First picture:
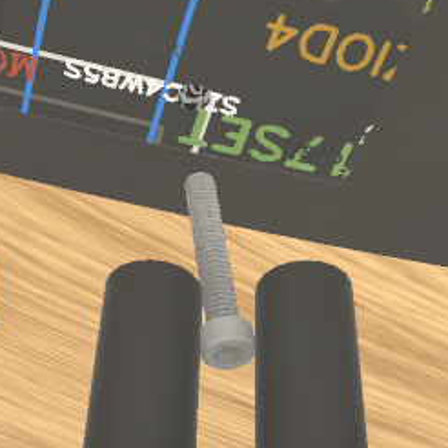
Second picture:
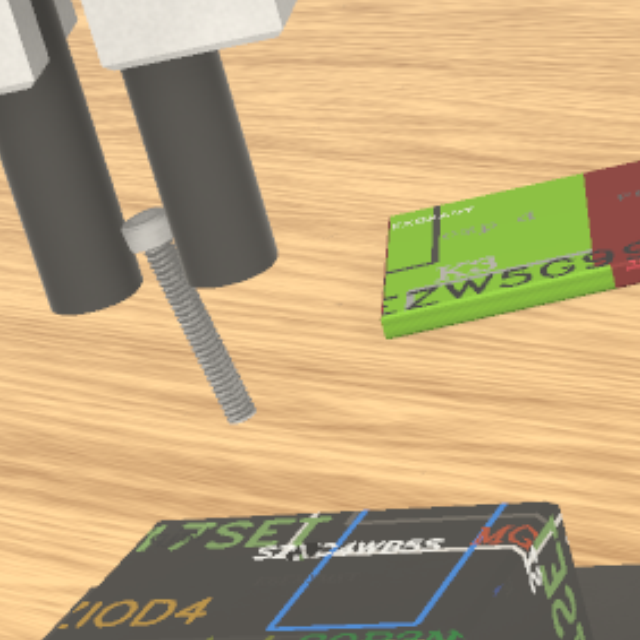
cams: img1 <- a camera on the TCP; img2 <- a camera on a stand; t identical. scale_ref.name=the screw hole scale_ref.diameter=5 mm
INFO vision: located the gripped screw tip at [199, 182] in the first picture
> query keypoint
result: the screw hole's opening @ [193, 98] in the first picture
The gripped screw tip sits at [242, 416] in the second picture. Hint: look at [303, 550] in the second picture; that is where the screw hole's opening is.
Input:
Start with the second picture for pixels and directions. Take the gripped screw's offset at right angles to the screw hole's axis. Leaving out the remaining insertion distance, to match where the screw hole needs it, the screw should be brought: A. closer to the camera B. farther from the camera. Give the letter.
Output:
B
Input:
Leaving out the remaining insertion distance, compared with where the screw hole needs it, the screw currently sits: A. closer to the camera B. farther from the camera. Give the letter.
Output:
A
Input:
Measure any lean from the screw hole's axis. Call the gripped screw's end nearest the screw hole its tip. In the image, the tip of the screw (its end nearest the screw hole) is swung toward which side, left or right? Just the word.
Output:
right
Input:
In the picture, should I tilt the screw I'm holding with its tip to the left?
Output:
Yes
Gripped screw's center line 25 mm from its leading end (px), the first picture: [225, 331]
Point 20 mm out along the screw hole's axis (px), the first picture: [186, 191]
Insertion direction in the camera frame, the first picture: [0.00, -0.57, 0.82]
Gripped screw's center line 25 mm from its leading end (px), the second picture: [155, 241]
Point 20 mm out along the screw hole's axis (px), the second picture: [261, 411]
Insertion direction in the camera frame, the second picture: [0.21, 0.87, 0.44]
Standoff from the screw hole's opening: 20.7 mm
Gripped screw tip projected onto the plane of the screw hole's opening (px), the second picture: [287, 560]
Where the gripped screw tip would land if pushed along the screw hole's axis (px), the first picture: [205, 86]
